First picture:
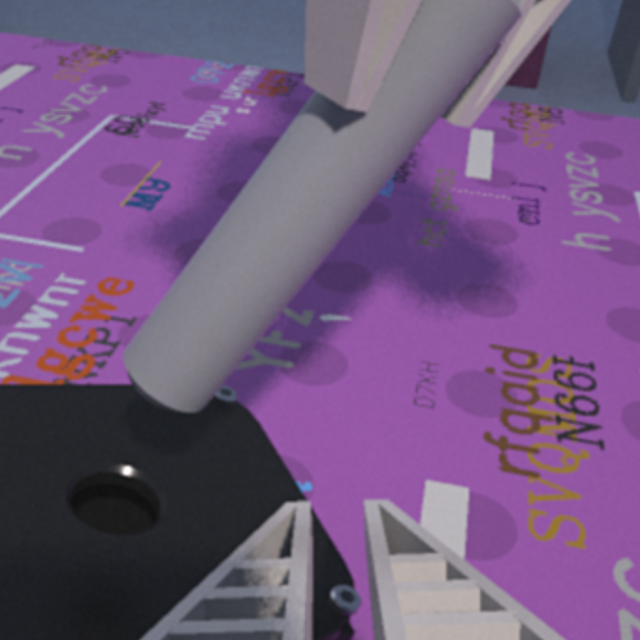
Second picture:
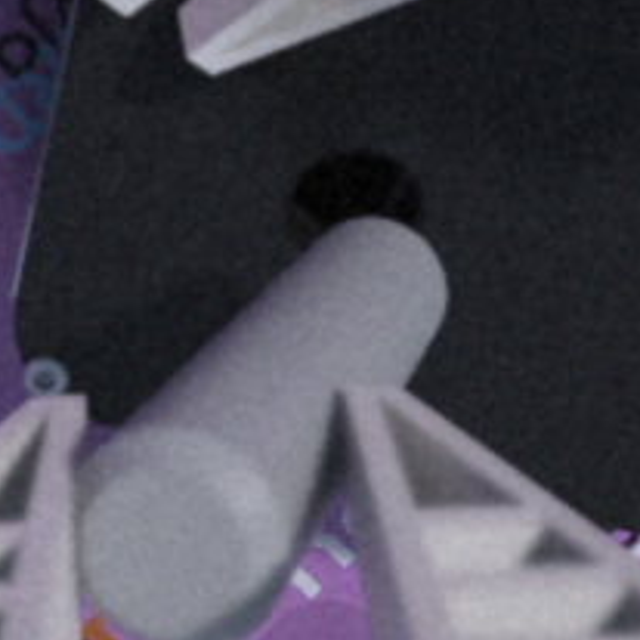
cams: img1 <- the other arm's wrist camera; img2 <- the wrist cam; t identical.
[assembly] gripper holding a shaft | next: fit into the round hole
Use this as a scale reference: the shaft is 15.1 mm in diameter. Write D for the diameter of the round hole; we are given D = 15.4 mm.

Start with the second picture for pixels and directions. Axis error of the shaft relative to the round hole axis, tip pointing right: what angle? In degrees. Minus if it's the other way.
14

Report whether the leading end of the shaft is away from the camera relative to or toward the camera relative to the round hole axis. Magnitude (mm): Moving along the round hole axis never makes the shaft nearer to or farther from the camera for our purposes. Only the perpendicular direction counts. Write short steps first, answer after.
The second picture: tip at (376, 286), round hole at (353, 216)
The first picture: tip at (158, 386), round hole at (117, 498)
Let g be the gap along the axis, d the offset away from the second picture's camera, and s the offset to the right in the second picture
s ≈ 0.3 mm
In the second picture it looks 7.5 mm out along the axis: 0.36 g + 0.93 d = 7.5
In the first picture it looks 18.0 mm out along the axis: 0.74 g + 0.38 d - 0.55 s = 18.0
Solving: g = 25.5 mm, d = -1.8 mm
Answer: Toward, 1.8 mm

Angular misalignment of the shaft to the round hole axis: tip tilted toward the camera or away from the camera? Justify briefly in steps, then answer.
Tip at (376, 286)
50 mm back along its center line: (259, 433)
If it were straight, that would be at (449, 539)
The difference has a component of 132.9 px toward the camera
At about 11.85 px/mm, that's 132.9 / 11.85 = 11.2 mm
Its rear end leans asin(11.2 / 50) = 13° that way, so its tip points away from the camera
Answer: Away

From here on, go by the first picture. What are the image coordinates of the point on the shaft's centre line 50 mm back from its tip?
(361, 124)

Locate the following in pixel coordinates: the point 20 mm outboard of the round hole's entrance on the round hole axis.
(144, 407)

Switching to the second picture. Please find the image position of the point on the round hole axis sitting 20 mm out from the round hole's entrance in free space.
(372, 281)

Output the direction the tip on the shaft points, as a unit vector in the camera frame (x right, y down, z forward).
[0.29, -0.11, 0.95]

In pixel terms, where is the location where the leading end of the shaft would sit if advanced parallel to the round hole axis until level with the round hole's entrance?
(352, 203)

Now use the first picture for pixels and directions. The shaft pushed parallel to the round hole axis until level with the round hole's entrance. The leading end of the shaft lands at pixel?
(123, 504)

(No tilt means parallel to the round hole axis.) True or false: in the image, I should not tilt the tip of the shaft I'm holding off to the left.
True

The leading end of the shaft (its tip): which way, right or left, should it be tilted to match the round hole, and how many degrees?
Right, 18°

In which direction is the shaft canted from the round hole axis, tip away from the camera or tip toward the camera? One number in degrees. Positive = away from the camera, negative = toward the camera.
-4

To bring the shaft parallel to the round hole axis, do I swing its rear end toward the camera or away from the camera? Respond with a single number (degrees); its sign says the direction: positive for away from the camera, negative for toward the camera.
-4
